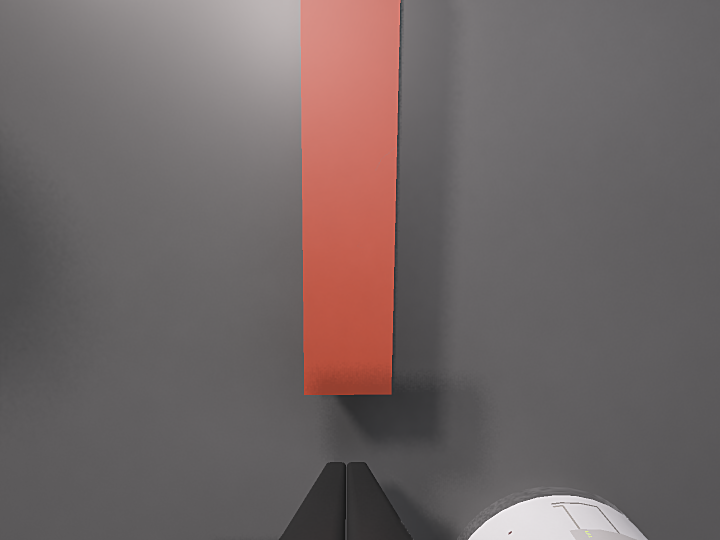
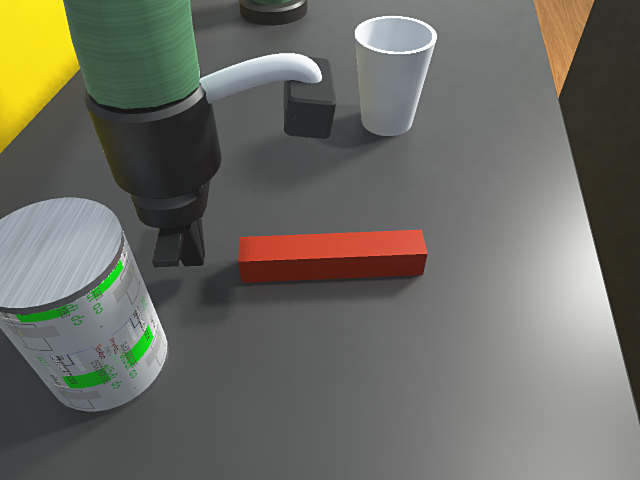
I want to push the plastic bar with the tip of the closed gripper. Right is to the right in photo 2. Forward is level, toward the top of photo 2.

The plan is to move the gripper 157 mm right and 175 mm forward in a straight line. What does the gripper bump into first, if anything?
The cup
